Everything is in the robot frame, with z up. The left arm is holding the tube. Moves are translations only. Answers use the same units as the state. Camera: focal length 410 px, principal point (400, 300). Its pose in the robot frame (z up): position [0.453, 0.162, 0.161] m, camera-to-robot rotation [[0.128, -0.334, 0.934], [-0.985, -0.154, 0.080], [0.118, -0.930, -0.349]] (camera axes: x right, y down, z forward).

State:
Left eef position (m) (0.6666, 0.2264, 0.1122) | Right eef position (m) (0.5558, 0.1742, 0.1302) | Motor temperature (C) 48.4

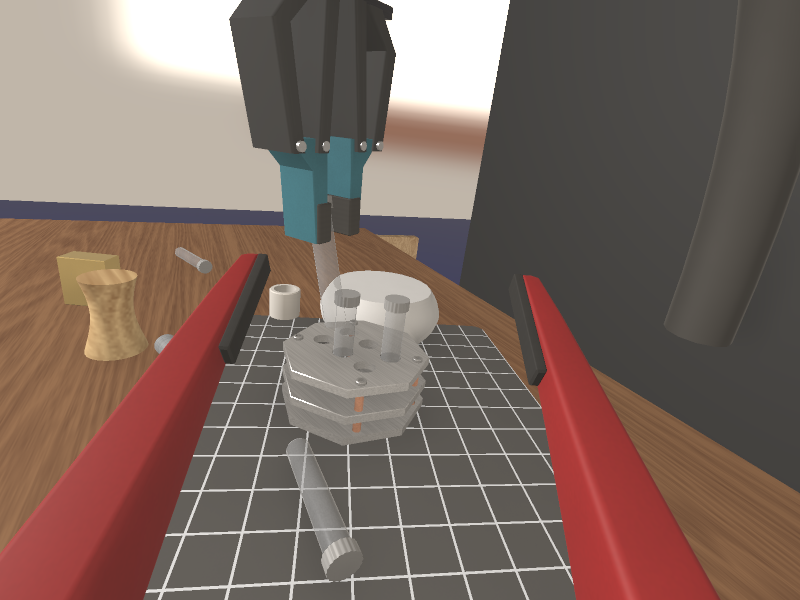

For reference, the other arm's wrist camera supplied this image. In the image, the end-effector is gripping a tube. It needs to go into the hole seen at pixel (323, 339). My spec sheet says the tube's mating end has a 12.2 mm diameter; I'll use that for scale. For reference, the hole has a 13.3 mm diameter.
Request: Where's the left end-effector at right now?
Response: (0.6666, 0.2264, 0.1122)
